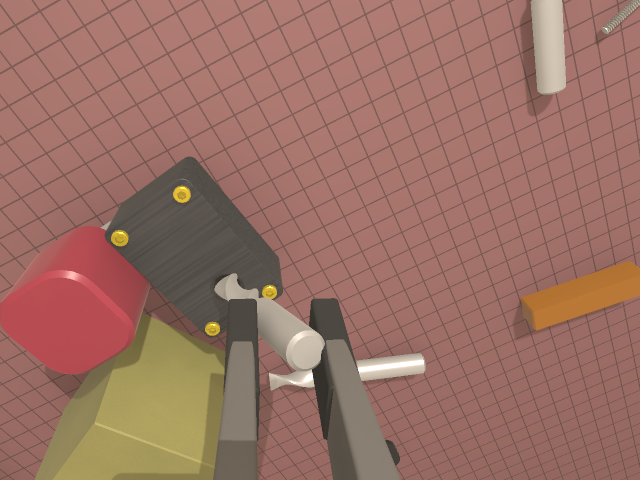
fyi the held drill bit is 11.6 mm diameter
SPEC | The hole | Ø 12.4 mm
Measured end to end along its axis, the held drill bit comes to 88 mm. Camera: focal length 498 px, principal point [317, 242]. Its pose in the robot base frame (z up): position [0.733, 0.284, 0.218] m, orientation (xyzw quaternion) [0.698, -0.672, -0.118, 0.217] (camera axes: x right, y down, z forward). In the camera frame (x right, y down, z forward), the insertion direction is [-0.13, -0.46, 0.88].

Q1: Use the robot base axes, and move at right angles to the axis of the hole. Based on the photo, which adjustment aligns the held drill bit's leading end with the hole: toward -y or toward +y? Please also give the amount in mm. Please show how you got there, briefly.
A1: Move to the right ≈ 0.6 mm, along [-0.07, -1.00, 0.00]
Move further from the camera ≈ 6.0 mm, along [-1.00, 0.07, 0.00]
y: 0.6 × -1.0 + 6.0 × 0.07 = -0.2 mm
Answer: 0.2 mm -y

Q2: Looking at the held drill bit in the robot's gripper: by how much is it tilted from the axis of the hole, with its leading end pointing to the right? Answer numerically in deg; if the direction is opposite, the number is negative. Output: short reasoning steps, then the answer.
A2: Leading end at [226, 283]
50 mm back along its center line: [262, 314]
If it were straight, that would be at [220, 361]
The difference has a component of 38.5 px to the right
At about 2.98 px/mm, that's 38.5 / 2.98 = 12.9 mm
Its rear end leans asin(12.9 / 50) = 15° that way, so its leading end points to the left
Answer: -15

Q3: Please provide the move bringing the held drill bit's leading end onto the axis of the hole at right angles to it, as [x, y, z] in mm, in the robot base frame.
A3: [-6.0, -0.2, 0.0]

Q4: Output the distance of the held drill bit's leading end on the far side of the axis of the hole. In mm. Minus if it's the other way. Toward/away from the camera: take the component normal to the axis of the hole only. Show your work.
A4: Leading end at [226, 283], hole at [227, 288]
Gap along the axis ≈ 5.6 mm
Pushed straight in, it lands at [226, 276]
Its miss has a component of 11.5 px nearer to the camera
Scale that way ≈ 1.93 px/mm
Offset = 11.5 / 1.93 = 6.0 mm
Answer: -6.0

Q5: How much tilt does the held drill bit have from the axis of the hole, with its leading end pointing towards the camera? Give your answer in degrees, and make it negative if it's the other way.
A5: -20

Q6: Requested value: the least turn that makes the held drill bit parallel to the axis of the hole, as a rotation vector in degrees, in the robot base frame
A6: [-17, -19, 0]

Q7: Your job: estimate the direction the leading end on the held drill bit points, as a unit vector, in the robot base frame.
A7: [-0.32, 0.28, -0.91]
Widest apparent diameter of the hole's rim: 28 px
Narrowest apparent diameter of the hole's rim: 23 px
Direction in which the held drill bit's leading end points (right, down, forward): [-0.41, -0.14, 0.90]
